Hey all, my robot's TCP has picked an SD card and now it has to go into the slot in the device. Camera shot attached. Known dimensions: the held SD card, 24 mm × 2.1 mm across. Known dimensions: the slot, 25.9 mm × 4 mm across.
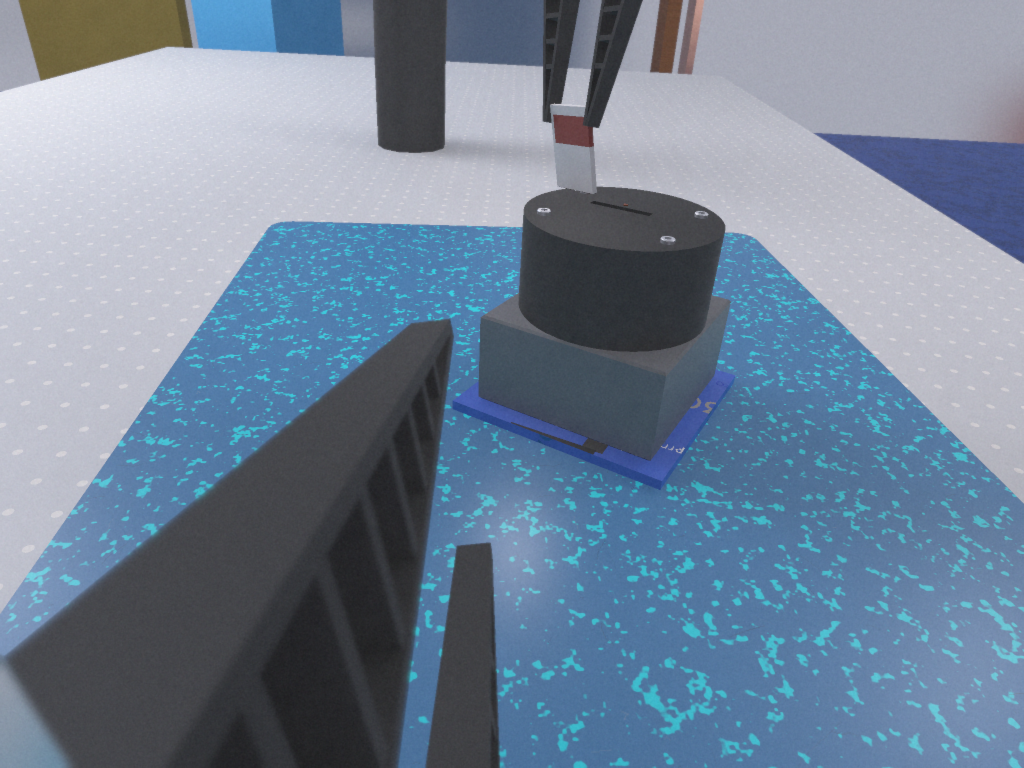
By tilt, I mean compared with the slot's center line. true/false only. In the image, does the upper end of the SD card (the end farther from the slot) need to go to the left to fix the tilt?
false
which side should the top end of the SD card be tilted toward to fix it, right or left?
right
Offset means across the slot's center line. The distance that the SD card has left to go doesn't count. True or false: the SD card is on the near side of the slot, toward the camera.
False
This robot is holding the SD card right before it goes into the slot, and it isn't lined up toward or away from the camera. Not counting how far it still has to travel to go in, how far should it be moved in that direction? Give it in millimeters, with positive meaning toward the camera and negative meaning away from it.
+2.5 mm
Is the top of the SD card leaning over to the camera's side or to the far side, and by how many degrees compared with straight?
To the far side, 2 degrees.
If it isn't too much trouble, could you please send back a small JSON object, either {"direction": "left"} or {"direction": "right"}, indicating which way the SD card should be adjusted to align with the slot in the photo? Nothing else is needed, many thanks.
{"direction": "right"}
